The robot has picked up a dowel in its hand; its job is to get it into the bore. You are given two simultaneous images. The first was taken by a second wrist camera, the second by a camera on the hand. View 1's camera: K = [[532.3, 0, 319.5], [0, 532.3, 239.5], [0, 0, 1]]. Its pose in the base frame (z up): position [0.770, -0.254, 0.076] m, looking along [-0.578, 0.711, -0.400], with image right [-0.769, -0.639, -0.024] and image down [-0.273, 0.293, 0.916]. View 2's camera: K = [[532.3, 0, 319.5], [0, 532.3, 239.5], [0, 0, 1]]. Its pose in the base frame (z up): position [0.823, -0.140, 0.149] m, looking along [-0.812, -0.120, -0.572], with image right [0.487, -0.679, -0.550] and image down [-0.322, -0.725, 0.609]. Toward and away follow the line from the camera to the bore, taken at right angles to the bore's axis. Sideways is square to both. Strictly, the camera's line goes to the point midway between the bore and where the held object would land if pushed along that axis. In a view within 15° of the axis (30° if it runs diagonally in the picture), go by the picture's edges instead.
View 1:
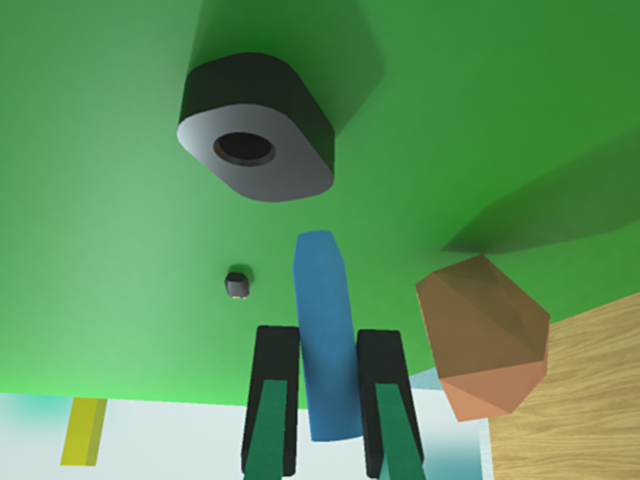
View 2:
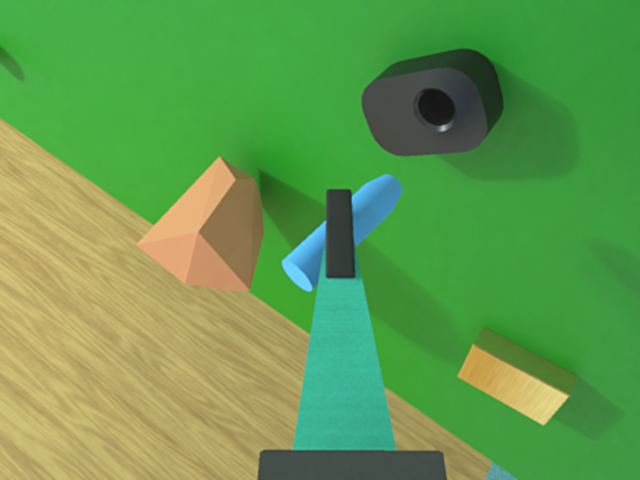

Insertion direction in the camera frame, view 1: [0.02, -0.92, 0.40]
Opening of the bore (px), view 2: (434, 110)

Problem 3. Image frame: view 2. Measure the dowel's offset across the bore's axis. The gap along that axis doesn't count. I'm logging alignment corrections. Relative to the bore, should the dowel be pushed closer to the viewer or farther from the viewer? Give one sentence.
It should be pushed closer to the viewer.

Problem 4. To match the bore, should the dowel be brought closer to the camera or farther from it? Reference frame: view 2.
Closer
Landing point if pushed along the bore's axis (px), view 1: (317, 159)

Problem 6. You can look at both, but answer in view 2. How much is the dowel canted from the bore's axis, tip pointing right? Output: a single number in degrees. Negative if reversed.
5
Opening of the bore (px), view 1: (244, 150)
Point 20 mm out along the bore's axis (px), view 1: (237, 224)
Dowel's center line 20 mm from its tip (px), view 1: (324, 319)
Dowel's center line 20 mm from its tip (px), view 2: (352, 222)

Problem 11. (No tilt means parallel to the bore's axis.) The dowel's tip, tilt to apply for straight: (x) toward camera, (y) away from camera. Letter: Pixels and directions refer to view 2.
y

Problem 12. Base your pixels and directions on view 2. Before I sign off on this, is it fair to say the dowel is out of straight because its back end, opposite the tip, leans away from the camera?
Yes
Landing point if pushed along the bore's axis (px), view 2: (420, 152)
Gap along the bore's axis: 20.7 mm
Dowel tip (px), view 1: (314, 234)
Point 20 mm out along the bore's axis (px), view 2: (406, 141)
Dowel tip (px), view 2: (392, 184)

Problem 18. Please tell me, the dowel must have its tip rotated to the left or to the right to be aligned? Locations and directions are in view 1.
To the right.

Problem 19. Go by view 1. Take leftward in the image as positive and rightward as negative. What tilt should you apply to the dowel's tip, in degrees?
-9°
